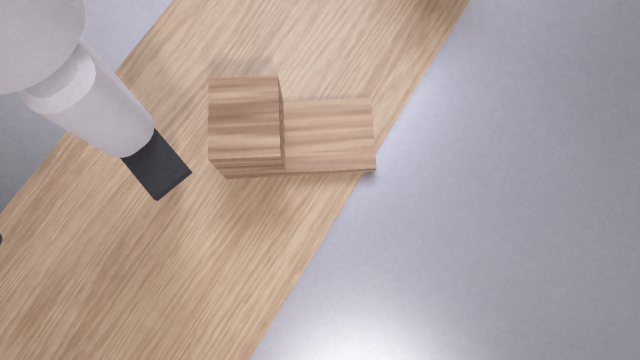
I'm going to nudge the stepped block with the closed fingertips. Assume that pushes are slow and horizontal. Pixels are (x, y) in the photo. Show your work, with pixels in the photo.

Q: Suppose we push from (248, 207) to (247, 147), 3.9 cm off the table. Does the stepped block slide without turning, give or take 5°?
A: Center of mass: (269, 131)
Looking along the push, its line passes 1.3 cm left of the center of mass.
Pushing on the left turns it clockwise.
Answer: No
